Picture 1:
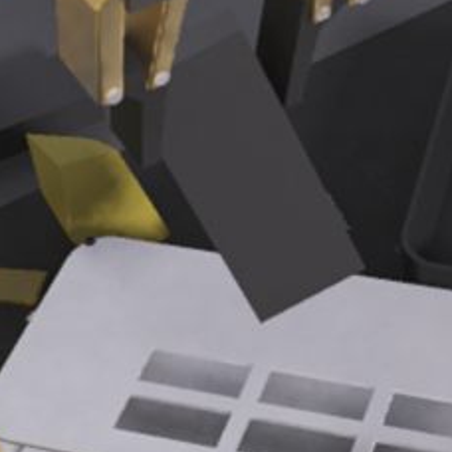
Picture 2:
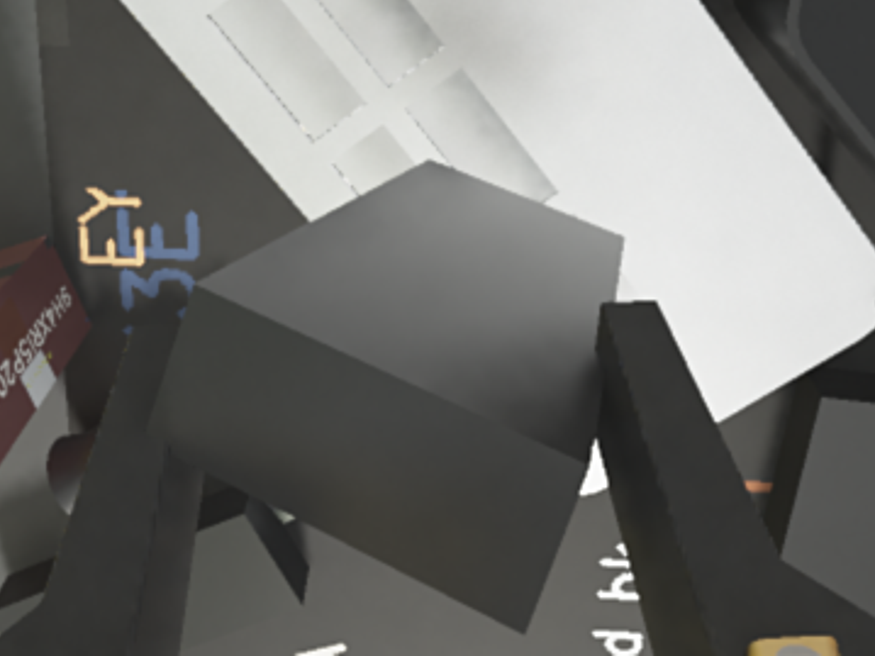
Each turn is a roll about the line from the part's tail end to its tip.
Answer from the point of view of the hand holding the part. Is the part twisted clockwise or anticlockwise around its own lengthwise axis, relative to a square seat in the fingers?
Clockwise

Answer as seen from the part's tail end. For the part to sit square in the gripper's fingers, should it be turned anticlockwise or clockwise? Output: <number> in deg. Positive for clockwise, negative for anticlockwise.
-22

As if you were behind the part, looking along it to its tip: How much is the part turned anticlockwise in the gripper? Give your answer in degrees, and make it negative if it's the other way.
-22
